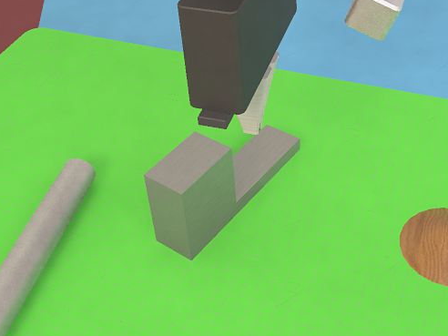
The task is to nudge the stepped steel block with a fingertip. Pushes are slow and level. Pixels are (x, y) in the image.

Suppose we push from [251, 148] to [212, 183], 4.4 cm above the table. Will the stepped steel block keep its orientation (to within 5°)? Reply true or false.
false
